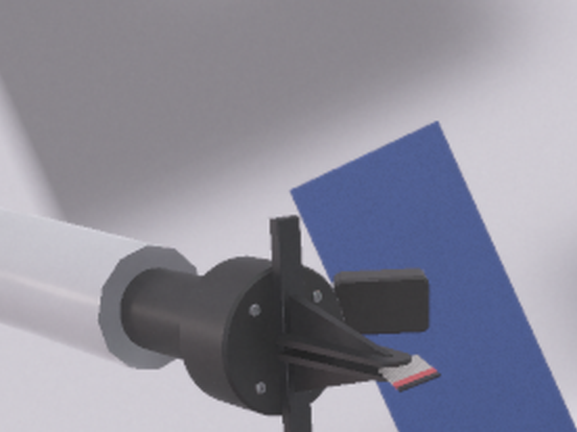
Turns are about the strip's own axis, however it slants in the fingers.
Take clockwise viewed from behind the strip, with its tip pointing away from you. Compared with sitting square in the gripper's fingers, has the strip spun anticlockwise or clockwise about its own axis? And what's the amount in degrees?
clockwise, 16°

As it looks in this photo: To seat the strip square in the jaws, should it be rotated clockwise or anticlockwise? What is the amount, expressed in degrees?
clockwise, 16°
